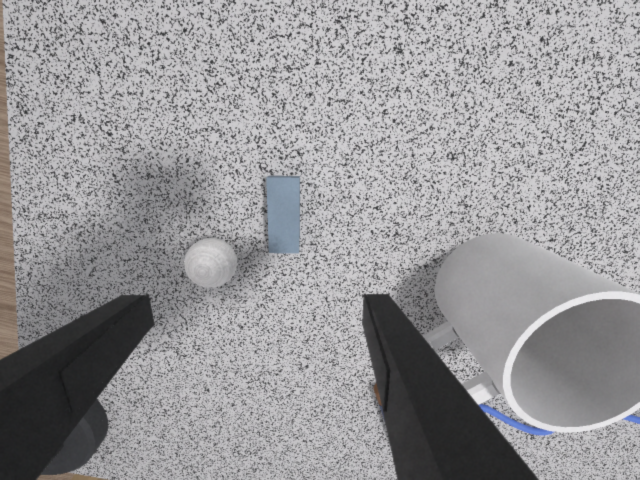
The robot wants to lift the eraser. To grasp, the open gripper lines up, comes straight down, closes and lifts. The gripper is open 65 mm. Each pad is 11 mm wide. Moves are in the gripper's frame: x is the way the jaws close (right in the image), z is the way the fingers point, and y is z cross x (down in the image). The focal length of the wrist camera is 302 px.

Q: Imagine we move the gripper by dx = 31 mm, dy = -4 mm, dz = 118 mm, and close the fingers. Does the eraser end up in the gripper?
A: No.
